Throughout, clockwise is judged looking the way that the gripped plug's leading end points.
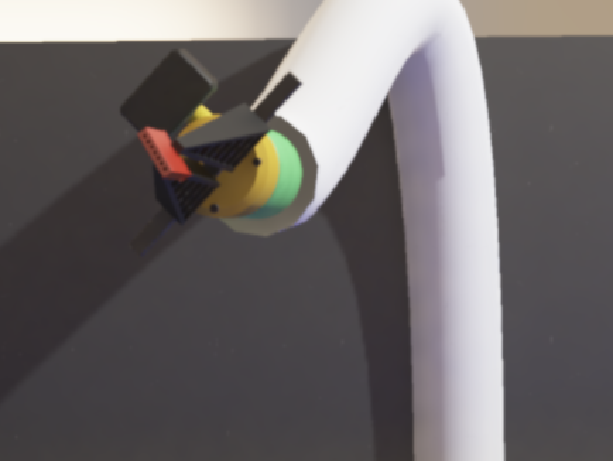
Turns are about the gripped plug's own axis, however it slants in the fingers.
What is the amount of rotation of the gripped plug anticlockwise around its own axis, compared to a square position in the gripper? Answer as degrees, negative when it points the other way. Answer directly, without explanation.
13
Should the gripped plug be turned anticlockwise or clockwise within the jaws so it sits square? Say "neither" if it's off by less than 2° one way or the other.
clockwise
